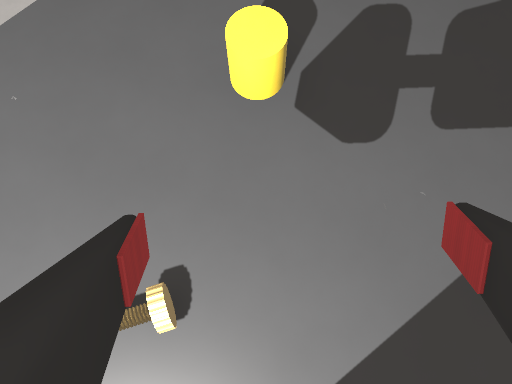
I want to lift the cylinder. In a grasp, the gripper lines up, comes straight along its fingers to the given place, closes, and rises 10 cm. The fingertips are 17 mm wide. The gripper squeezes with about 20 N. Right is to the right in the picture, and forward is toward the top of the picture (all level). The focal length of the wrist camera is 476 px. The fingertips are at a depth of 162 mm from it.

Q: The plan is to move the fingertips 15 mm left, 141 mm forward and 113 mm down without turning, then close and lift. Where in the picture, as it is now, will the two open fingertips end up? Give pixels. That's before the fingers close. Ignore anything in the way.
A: [178, 61] and [332, 55]

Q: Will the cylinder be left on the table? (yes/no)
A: no
